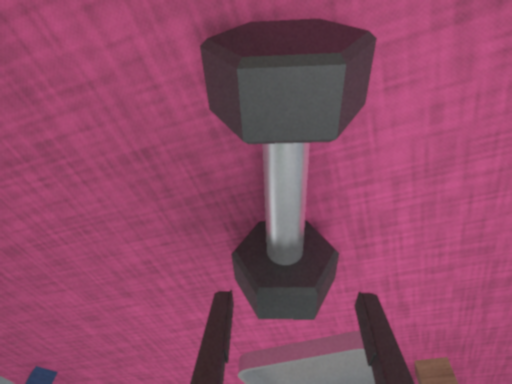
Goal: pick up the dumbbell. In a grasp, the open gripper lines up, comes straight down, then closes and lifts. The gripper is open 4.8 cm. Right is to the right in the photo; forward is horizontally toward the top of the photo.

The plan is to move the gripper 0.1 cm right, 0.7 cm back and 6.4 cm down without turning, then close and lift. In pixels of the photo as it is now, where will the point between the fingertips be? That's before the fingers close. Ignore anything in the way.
(287, 203)

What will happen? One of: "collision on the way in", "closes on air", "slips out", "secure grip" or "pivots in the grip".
slips out
